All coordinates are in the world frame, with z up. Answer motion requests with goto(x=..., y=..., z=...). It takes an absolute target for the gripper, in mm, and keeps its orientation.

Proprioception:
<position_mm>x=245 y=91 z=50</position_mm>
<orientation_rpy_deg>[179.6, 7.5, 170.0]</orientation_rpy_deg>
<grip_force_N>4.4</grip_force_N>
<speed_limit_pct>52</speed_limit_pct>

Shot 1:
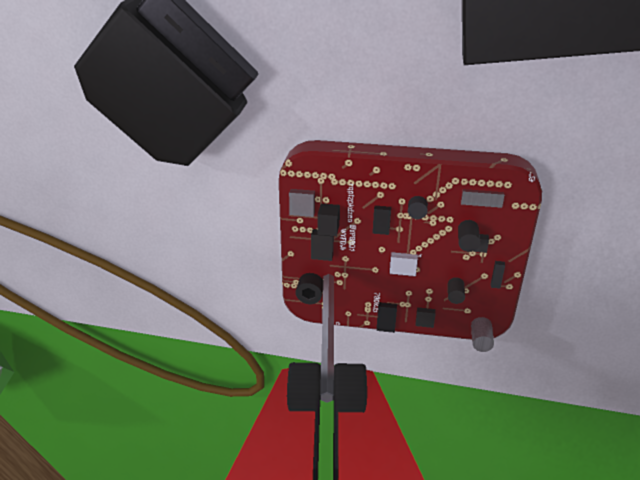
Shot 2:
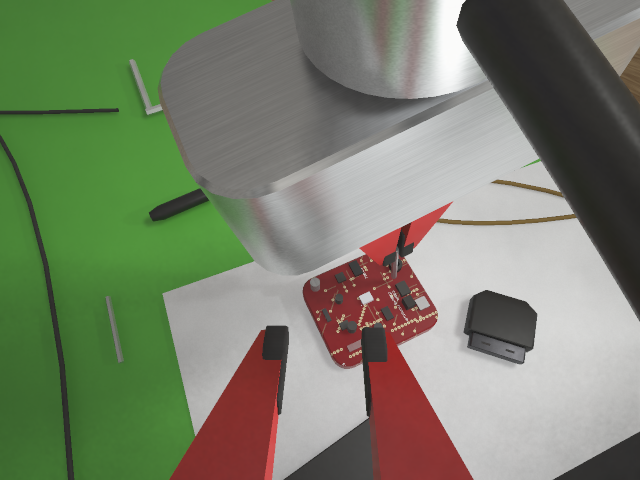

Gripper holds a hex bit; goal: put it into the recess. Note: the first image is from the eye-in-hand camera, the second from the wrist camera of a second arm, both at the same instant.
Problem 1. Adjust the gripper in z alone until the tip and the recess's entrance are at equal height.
goto(x=245, y=91, z=49)
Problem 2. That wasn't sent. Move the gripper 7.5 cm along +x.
goto(x=320, y=91, z=50)
